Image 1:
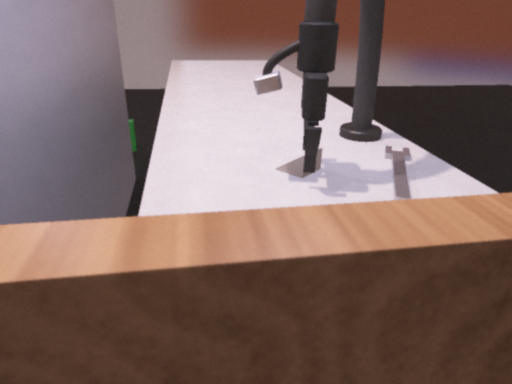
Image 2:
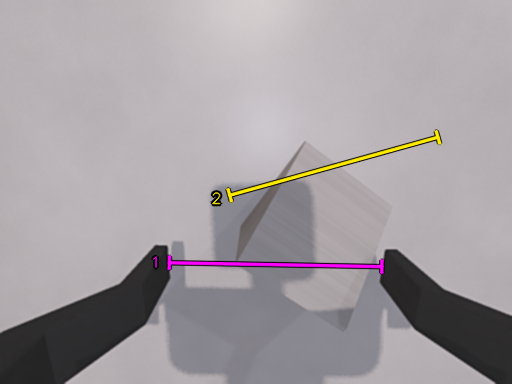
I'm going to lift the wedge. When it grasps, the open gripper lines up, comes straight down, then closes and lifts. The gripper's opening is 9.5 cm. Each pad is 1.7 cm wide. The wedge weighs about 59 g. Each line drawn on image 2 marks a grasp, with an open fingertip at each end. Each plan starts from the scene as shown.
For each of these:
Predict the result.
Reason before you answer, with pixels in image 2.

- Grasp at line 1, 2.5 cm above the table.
Open fingertips: (169, 262) and (381, 266)
Way in: clear.
The fingers overlap it by 1.3 cm from their tips.
They meet a corner or a slope.
That's too steep for friction to hold.
Answer: It slips out of the fingers as they lift.

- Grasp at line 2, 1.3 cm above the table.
Open fingertips: (229, 195) and (437, 137)
Way in: clear.
The fingers overlap it by 1.3 cm from their tips.
They meet a corner or a slope.
That's too steep for friction to hold.
Answer: It slips out of the fingers as they lift.
